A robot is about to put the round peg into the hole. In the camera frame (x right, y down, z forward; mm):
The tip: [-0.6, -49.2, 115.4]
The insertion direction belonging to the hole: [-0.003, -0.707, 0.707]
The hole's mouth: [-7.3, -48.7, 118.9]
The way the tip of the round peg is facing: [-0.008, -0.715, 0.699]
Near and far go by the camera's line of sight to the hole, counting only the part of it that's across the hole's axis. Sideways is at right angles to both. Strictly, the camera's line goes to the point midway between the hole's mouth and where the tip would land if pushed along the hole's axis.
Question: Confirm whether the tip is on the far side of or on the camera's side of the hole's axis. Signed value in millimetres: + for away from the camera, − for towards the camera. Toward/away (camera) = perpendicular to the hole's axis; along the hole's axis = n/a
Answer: -3

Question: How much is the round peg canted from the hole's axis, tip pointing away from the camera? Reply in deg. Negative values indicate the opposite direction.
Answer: -1

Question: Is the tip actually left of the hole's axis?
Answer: No
